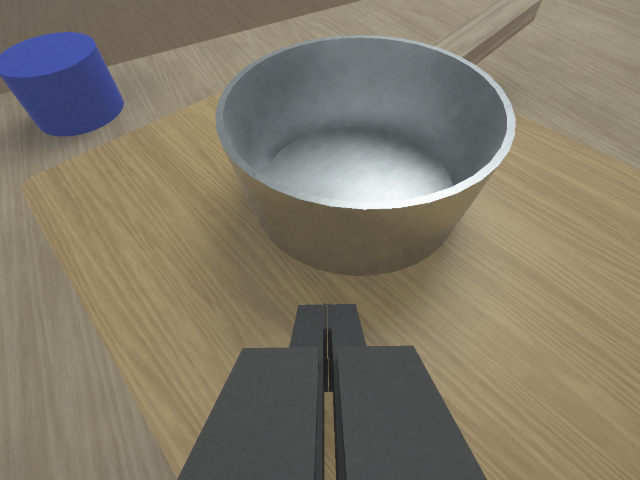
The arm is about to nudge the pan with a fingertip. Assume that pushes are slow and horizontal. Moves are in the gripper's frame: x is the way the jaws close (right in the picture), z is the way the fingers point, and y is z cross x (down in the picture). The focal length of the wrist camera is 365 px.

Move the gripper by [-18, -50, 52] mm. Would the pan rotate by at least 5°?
Yes
